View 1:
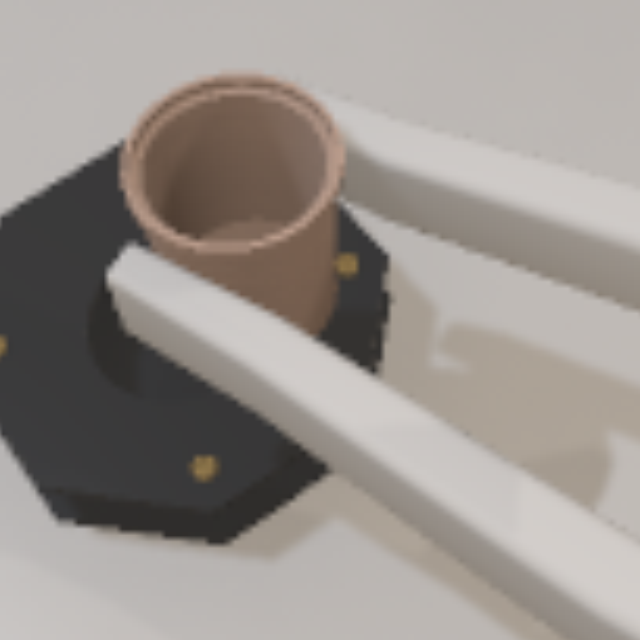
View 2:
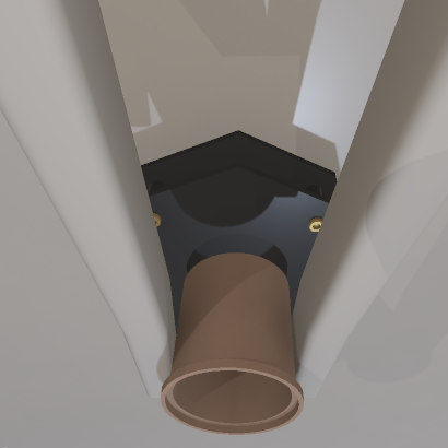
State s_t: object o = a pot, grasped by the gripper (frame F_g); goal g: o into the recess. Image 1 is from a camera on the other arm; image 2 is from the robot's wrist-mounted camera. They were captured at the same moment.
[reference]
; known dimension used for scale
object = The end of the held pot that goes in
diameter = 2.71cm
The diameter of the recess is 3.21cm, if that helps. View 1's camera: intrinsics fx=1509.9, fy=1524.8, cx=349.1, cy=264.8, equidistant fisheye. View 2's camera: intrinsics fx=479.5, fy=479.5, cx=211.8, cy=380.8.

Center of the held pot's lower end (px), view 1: (252, 288)
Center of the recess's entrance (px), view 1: (175, 320)
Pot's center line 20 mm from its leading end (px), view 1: (240, 213)
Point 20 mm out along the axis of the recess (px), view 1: (157, 258)
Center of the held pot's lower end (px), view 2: (235, 291)
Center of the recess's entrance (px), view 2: (236, 272)
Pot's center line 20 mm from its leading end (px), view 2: (233, 356)
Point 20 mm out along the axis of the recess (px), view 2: (236, 323)
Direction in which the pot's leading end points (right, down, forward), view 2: [0.05, -0.86, 0.50]
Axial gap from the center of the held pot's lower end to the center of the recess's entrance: 23.7 mm
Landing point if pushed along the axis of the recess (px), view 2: (236, 227)
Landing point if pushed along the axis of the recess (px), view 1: (266, 361)

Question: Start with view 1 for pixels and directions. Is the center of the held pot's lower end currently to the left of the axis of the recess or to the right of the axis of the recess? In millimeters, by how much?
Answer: 13.8 mm right

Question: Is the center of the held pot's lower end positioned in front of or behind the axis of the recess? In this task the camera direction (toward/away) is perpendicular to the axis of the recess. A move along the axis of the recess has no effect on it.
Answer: In front

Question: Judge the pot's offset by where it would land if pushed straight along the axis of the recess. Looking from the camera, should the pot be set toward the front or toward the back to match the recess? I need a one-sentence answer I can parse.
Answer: It should be set toward the back.

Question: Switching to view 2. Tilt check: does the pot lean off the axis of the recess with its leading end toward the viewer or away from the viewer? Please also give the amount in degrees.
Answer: 0.1° away

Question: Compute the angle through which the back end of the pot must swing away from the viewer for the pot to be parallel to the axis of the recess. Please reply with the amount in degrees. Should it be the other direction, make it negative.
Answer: 0.1
